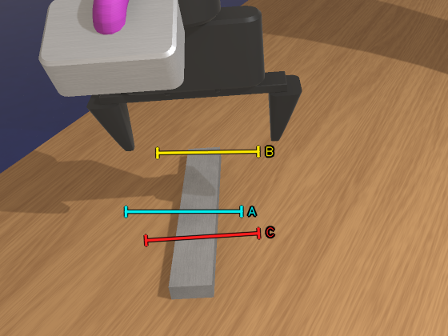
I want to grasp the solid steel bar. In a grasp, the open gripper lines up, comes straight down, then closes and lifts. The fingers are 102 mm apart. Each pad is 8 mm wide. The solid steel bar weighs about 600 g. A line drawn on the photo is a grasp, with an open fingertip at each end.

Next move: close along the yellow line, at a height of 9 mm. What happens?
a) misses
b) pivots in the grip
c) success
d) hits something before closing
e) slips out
b
